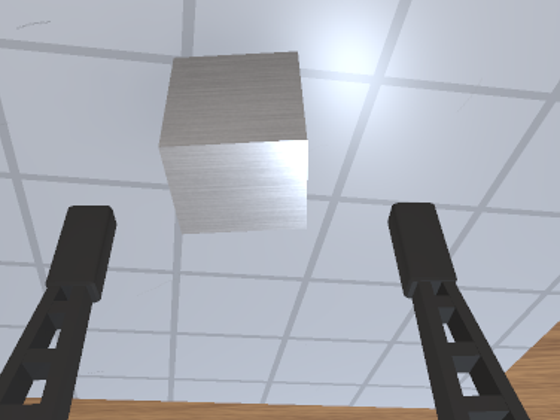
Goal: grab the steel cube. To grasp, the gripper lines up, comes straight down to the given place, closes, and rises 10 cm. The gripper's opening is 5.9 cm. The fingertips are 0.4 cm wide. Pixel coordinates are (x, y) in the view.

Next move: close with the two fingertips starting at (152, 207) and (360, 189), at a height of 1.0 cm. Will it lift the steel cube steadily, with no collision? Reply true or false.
false
